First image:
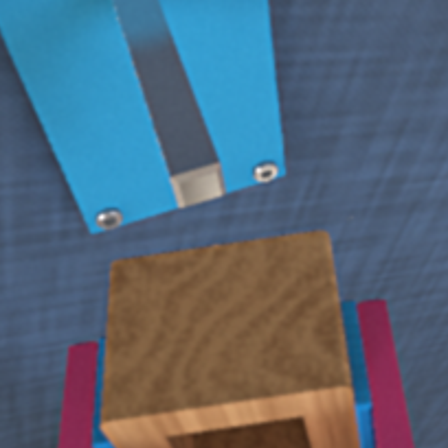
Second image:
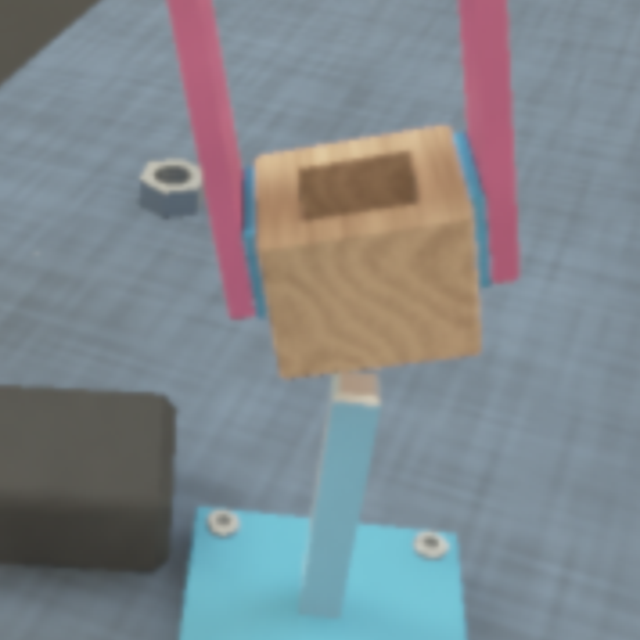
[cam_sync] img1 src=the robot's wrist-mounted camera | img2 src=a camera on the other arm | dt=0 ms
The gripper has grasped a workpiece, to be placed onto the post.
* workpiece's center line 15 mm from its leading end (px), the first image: [242, 402]
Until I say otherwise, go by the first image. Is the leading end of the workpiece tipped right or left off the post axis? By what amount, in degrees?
13.6 deg right
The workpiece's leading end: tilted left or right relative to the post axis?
right
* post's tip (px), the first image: [200, 189]
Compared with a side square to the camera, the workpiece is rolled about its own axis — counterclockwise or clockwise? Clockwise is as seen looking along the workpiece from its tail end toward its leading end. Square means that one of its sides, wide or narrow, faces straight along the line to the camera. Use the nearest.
counterclockwise
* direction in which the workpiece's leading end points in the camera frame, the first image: [-0.12, -0.75, 0.65]
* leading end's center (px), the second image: [372, 314]
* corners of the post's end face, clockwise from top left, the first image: [178, 183], [216, 172], [221, 195], [185, 206]
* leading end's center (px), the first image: [237, 300]
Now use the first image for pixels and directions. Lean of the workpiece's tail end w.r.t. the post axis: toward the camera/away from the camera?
toward
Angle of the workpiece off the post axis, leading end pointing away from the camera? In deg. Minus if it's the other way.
+2.9
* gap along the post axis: 16.6 mm
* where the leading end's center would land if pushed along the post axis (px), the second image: [357, 402]
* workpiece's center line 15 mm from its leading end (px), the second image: [361, 225]
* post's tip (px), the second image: [357, 383]
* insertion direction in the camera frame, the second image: [0.01, 0.77, 0.64]
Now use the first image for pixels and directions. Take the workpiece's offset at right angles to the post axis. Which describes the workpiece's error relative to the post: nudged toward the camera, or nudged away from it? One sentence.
It's nudged away from the camera.
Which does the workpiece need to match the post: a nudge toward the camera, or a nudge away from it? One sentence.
It needs a nudge toward the camera.
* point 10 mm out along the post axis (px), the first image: [219, 243]
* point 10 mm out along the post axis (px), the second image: [366, 332]
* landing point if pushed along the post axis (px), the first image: [205, 208]
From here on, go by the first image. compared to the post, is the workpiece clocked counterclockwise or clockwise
counterclockwise
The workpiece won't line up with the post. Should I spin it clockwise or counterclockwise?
Spin it 3.0° clockwise.
